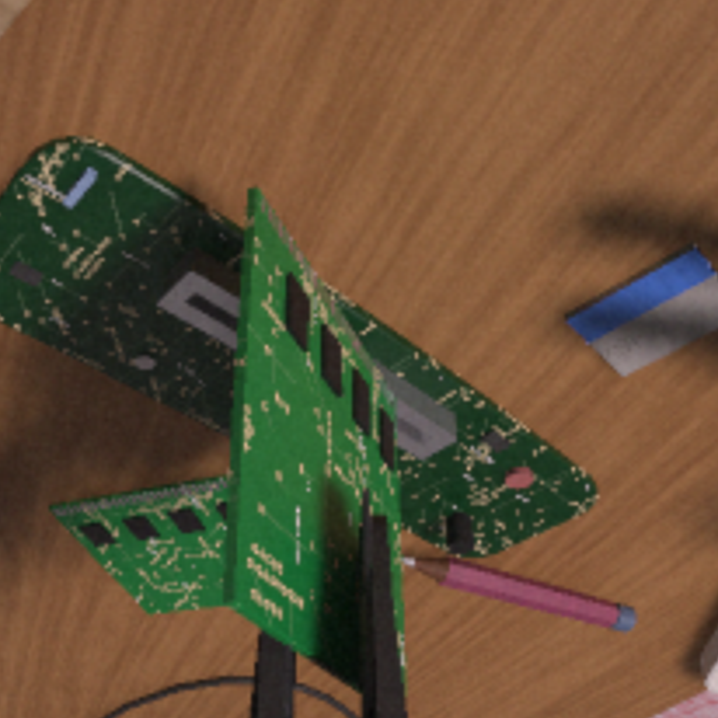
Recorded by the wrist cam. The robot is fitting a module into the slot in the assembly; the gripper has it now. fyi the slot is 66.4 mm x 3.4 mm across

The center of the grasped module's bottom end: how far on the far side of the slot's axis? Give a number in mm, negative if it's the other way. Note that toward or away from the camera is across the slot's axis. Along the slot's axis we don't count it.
-24

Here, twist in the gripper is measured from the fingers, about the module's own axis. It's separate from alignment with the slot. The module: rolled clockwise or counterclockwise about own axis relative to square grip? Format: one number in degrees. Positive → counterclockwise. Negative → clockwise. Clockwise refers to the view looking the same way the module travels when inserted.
23

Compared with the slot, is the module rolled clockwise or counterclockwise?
clockwise

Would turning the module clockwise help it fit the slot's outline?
No.

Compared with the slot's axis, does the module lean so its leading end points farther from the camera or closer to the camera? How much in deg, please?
closer, 6°

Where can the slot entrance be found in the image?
(320,375)

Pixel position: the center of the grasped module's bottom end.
(332,305)

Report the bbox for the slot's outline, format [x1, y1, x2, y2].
[184, 292, 434, 445]

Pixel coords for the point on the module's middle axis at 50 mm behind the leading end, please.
(334,558)

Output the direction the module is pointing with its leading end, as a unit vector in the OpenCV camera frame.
[0.00, -0.93, 0.38]

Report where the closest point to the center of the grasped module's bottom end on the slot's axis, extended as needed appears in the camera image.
(320,389)

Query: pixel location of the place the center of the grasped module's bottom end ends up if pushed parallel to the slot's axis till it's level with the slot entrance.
(332,290)
